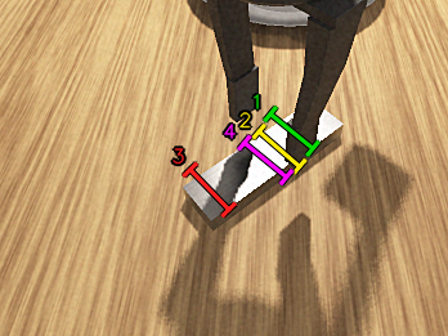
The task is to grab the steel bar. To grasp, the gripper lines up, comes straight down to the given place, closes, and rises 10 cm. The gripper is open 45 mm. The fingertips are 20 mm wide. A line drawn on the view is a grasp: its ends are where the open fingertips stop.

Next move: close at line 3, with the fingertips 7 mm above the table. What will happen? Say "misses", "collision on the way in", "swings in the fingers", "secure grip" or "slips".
collision on the way in
